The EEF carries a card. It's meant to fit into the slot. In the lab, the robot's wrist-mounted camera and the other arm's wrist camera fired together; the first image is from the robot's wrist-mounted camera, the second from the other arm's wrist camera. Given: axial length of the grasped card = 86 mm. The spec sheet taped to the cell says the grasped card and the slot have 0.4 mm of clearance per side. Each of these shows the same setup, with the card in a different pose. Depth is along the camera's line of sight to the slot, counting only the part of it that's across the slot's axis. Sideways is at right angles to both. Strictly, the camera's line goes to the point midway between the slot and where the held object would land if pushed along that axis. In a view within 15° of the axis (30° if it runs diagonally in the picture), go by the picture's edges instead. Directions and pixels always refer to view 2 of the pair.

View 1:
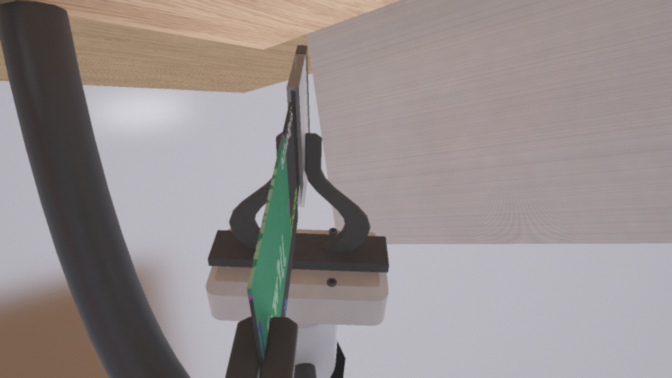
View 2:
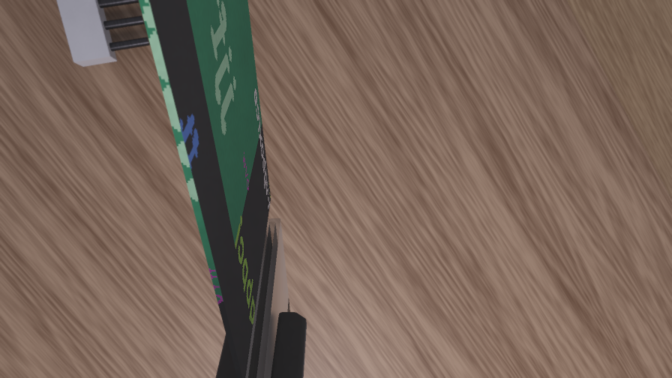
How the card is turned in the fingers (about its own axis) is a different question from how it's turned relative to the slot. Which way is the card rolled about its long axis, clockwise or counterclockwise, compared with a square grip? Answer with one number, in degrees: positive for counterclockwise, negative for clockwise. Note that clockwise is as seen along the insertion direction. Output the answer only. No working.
0

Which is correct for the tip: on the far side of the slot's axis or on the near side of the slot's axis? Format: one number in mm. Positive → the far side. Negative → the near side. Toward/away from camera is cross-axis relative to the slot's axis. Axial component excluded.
0.0

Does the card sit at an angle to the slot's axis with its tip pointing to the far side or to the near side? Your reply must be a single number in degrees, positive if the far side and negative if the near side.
0

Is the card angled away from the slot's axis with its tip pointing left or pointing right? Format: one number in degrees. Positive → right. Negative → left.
0

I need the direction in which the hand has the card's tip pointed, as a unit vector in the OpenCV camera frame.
[0.00, 0.79, 0.61]

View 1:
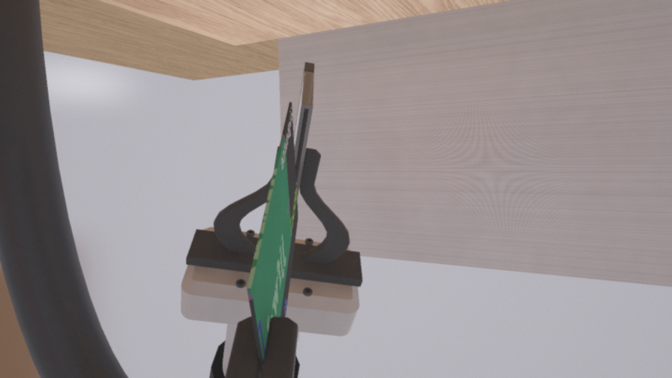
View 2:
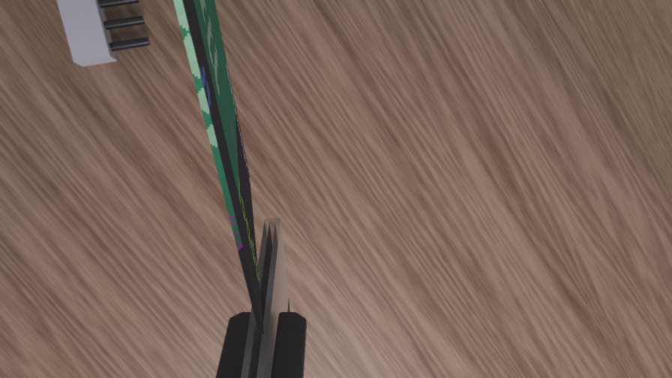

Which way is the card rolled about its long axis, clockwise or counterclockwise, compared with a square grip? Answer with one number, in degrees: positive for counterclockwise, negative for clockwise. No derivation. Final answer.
0

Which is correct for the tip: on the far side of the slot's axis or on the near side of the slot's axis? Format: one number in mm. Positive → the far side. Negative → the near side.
8.5

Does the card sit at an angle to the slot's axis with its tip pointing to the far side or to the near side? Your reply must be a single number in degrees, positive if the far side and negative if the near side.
0

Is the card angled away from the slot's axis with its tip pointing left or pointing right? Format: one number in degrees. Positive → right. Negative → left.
2

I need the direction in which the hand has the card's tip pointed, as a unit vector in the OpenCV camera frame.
[0.04, 0.78, 0.62]

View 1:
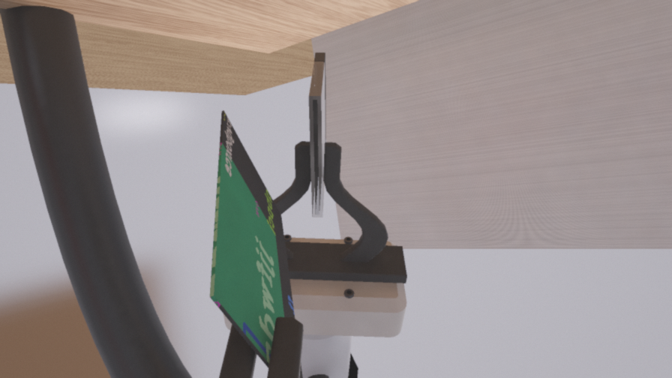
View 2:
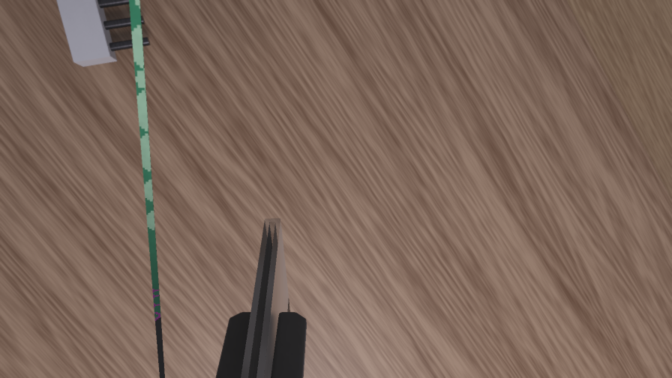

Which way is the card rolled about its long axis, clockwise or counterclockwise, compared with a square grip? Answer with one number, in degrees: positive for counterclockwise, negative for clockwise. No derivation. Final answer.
19

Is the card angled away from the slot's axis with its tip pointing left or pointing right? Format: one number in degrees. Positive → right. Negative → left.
-11

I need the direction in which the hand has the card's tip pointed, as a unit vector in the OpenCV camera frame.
[-0.19, 0.79, 0.58]
